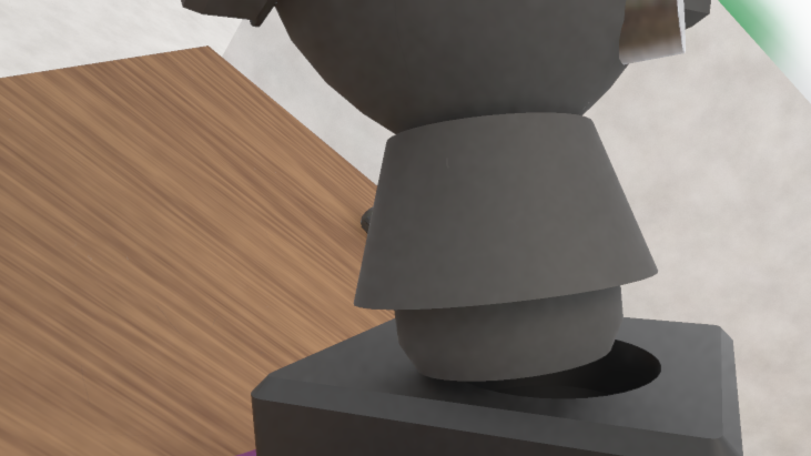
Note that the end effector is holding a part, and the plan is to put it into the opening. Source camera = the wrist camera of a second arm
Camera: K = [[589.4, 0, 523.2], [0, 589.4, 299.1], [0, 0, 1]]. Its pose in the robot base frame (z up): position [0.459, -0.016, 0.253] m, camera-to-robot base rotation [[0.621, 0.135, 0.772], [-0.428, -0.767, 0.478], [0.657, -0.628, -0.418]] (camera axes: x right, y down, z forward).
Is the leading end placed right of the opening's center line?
No
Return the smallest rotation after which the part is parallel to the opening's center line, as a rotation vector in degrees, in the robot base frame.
[8, 2, 1]
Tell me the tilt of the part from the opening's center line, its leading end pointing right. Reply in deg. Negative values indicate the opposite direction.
7
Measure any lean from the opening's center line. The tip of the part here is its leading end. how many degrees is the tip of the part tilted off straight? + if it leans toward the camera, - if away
+5°
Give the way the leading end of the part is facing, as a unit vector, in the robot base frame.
[0.29, -0.74, -0.60]
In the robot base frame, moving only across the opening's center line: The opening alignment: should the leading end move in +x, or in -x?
+x
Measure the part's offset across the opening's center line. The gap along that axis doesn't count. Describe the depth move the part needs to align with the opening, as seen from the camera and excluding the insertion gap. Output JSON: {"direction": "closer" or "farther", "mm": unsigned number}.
{"direction": "farther", "mm": 3.9}
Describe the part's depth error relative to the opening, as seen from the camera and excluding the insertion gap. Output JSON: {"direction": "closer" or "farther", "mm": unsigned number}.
{"direction": "closer", "mm": 3.9}
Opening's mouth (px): x=553, y=359
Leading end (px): x=514, y=354
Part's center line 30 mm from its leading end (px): x=485, y=84
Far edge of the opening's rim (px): x=550, y=331
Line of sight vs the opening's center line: 72°
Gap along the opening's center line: 1.8 mm
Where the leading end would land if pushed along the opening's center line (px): x=513, y=368
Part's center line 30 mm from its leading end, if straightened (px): x=516, y=78
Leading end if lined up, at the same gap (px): x=553, y=345
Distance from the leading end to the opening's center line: 6.1 mm
